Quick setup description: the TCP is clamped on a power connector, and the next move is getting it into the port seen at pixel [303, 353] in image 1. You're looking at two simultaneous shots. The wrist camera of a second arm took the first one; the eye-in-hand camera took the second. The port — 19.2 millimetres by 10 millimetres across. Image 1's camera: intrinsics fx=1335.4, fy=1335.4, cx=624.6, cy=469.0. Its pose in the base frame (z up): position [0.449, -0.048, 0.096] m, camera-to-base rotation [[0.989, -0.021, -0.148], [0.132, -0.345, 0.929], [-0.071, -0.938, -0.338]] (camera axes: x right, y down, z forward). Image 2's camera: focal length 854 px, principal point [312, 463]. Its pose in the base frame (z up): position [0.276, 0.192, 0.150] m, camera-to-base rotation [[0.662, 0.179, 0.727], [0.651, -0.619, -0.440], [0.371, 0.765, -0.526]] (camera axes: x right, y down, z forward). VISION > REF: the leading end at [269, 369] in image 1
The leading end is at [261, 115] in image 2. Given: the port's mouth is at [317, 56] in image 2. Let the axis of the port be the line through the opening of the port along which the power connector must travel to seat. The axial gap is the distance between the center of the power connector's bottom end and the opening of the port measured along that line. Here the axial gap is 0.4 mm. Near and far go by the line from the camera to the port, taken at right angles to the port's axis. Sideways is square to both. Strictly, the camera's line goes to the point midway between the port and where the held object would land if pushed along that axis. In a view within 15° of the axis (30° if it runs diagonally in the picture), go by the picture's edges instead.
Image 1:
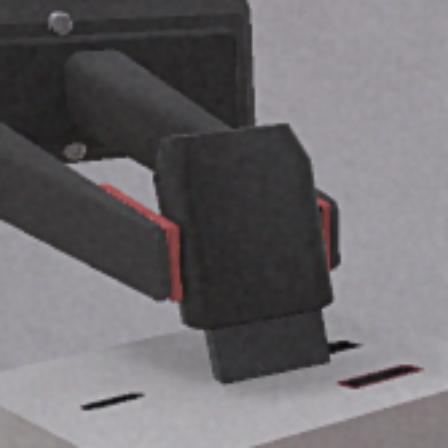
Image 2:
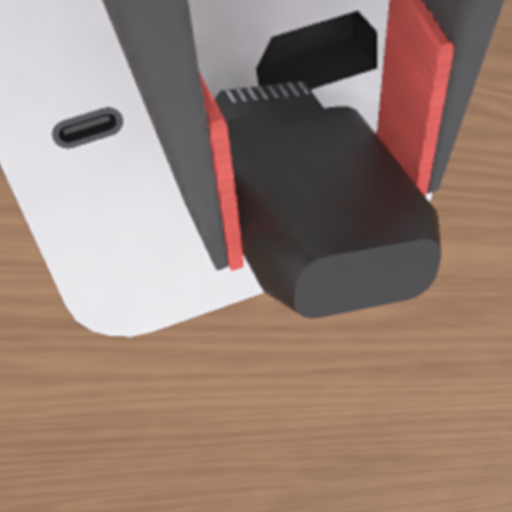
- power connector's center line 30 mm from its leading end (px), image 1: [237, 192]
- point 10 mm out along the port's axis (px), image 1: [295, 298]
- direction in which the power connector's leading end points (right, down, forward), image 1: [0.10, 0.95, 0.30]
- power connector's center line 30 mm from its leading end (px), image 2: [338, 232]
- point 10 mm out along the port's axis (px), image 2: [344, 93]
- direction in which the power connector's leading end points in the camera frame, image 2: [-0.37, -0.74, 0.56]
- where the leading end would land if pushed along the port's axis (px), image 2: [260, 113]
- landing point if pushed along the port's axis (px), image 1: [270, 371]
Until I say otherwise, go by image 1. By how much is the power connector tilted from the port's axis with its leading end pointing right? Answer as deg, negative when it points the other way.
1
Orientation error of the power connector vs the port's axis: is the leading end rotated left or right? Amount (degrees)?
right, 1°
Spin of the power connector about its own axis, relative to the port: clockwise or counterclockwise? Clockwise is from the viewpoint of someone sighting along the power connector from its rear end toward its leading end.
clockwise
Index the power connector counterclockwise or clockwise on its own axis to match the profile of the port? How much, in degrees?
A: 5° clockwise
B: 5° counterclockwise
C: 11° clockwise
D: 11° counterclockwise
D
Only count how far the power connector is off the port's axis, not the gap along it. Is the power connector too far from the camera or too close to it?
Too close to the camera, by 10 mm.
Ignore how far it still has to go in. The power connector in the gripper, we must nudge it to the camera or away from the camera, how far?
Away from the camera, 10 mm.
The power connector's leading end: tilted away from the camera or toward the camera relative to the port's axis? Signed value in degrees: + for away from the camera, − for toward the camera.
-2
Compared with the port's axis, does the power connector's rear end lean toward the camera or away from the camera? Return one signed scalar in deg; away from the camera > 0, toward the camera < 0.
2
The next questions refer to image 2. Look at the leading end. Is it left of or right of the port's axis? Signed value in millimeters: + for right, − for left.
-12
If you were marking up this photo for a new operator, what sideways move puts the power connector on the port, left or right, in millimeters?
Right, 12 mm
